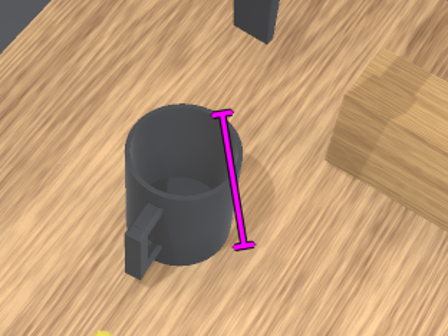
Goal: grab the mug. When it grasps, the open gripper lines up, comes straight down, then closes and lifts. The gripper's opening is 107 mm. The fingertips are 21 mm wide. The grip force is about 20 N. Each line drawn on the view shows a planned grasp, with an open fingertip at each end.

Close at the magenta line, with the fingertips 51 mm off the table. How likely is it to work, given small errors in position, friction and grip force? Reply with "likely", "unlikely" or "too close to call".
unlikely
